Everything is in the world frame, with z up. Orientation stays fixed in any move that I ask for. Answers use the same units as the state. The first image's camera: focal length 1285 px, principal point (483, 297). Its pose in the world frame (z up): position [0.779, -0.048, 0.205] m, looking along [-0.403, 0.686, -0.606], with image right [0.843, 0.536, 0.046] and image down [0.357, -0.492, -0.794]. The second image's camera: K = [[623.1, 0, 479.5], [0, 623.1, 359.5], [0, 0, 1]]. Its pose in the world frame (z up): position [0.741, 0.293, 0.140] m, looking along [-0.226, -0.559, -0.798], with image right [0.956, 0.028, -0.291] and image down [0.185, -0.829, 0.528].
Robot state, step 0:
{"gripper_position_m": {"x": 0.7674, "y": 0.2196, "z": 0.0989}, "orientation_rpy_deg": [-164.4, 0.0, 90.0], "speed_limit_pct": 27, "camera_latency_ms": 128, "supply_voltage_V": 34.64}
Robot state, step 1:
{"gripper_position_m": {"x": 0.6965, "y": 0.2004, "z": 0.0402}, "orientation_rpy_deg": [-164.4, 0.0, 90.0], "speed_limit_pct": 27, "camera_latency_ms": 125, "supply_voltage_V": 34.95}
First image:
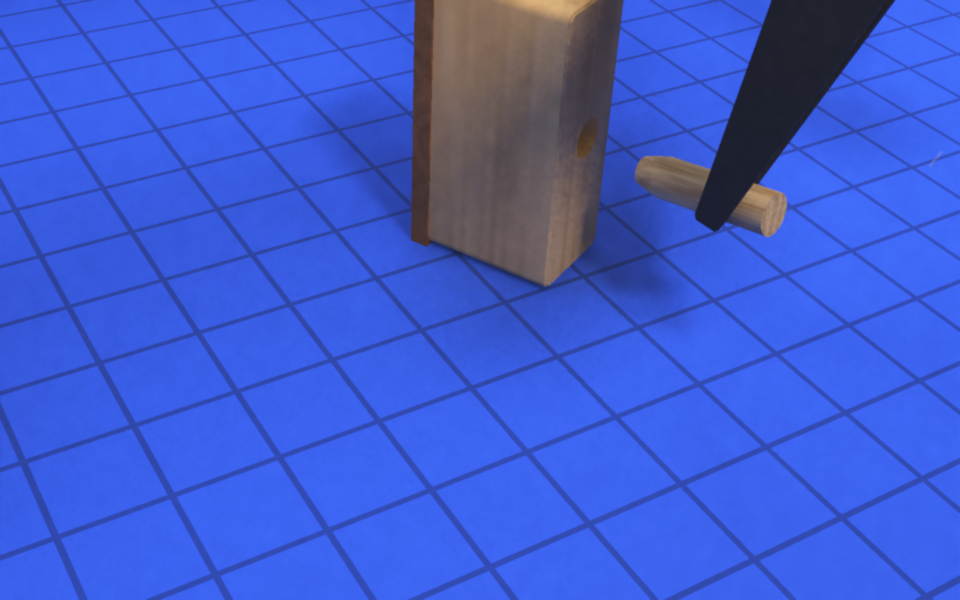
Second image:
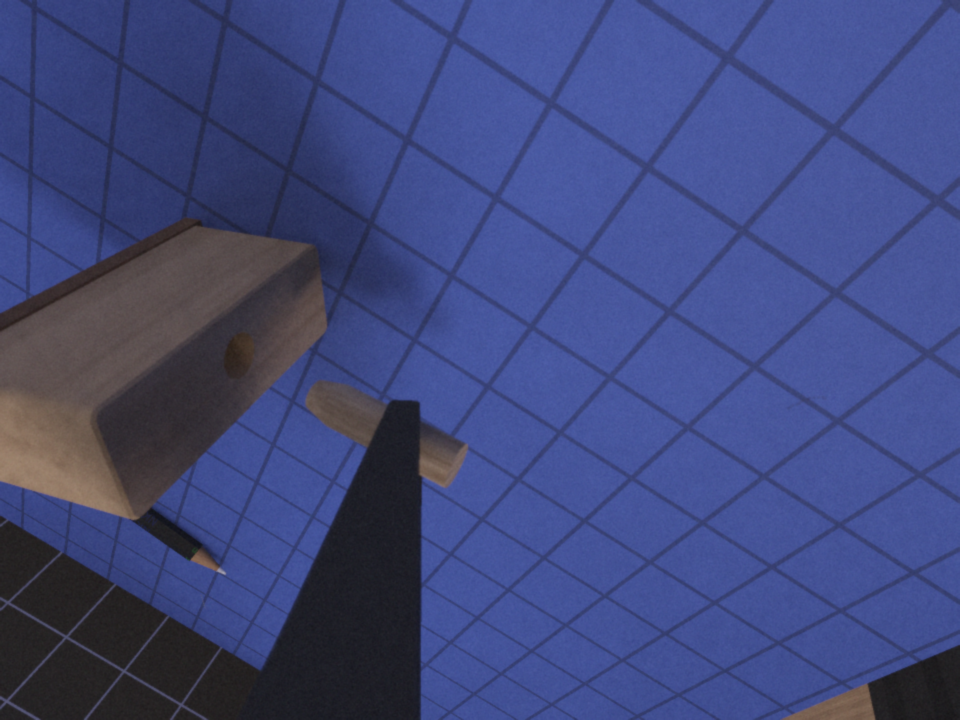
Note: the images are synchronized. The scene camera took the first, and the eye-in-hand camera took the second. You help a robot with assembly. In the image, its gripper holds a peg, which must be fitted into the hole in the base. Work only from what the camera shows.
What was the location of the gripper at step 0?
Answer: {"x": 0.7674, "y": 0.2196, "z": 0.0989}

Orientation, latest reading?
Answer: [-164.4, 0.0, 90.0]

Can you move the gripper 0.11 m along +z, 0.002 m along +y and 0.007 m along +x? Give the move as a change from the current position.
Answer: {"x": 0.0070, "y": 0.0020, "z": 0.1100}

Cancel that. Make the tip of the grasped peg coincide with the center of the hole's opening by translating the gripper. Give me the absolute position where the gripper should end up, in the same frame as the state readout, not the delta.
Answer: {"x": 0.6775, "y": 0.2065, "z": 0.0398}
